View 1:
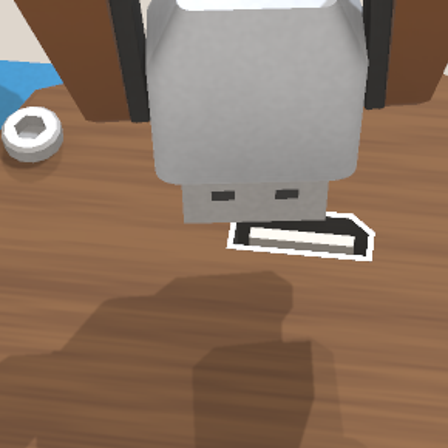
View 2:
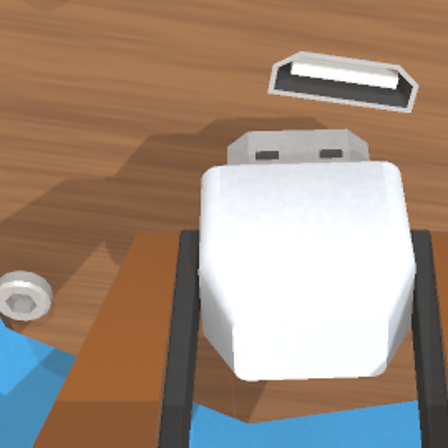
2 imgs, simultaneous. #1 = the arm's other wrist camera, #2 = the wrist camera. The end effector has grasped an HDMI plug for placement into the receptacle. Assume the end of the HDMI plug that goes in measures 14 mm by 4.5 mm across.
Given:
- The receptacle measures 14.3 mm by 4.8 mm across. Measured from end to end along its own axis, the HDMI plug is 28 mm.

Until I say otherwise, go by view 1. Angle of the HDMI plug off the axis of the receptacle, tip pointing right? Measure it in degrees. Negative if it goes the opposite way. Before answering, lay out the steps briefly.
Tip at (253, 205)
20 mm back along its center line: (255, 54)
If it were straight, that would be at (245, 63)
The difference has a component of 9.9 px right
At about 11.63 px/mm, that's 9.9 / 11.63 = 0.9 mm
Its back end leans asin(0.9 / 20) = 3° that way, so its tip points left
Answer: -3
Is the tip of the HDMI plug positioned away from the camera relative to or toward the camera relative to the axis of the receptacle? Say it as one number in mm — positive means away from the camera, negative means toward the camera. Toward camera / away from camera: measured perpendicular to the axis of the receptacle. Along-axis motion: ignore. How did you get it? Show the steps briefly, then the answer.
View 1: tip at (253, 205), receptacle at (301, 232)
View 2: tip at (297, 146), receptacle at (345, 80)
Let g be the gap along the axis, d the offset away from view 1's camera, and s the offset to the right in view 1
s ≈ -4.9 mm
In view 1 it looks 2.7 mm out along the axis: 0.59 g + 0.81 d + 0.03 s = 2.7
In view 2 it looks 6.4 mm out along the axis: 0.6 g - 0.8 d + 0.06 s = 6.4
Solving: g = 8.0 mm, d = -2.3 mm
Answer: -2.3
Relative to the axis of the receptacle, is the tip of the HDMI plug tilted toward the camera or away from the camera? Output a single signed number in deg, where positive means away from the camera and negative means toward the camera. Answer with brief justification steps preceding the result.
Tip at (253, 205)
20 mm back along its center line: (255, 54)
If it were straight, that would be at (245, 63)
The difference has a component of 8.6 px away from the camera
At about 8.63 px/mm, that's 8.6 / 8.63 = 1.0 mm
Its back end leans asin(1.0 / 20) = 3° that way, so its tip points toward the camera
Answer: -3
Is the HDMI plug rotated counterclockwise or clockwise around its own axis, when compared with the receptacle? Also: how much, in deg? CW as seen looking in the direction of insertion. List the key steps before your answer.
Across its tip, its midline runs from (184, 207) to (323, 204)
Matched to the receptacle, that would run from (185, 198) to (323, 213)
So it's rolled about 10° counterclockwise
Answer: counterclockwise, 10°
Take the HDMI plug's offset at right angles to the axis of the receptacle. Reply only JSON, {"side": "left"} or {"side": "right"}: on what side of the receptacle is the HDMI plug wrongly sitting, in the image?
{"side": "left"}
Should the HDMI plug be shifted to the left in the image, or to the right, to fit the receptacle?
It should be shifted to the right.
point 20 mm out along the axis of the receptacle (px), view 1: (301, 104)
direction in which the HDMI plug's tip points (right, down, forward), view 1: [0.02, 0.54, 0.84]
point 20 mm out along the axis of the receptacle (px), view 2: (350, 210)
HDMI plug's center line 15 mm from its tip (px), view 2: (303, 245)
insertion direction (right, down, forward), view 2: [0.00, -0.66, 0.75]
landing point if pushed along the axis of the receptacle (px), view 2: (297, 98)
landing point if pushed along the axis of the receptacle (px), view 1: (256, 252)
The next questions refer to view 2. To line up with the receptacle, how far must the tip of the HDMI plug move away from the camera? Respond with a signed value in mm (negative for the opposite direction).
-2.2
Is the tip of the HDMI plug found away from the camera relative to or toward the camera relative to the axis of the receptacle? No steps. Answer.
away
